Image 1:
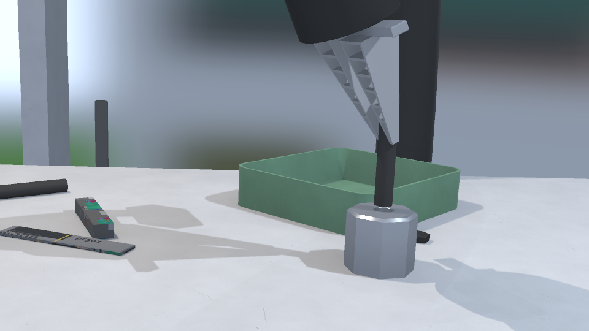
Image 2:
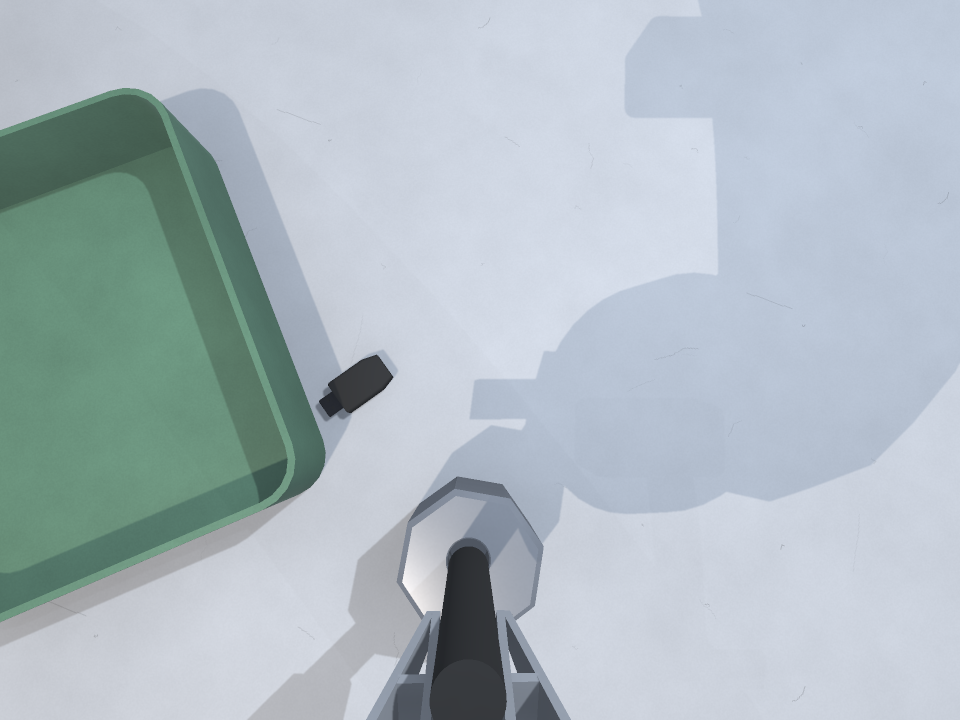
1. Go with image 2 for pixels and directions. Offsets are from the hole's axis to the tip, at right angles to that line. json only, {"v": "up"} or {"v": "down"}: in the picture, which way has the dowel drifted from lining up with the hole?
{"v": "down"}
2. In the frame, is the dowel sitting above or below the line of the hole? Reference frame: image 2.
Below
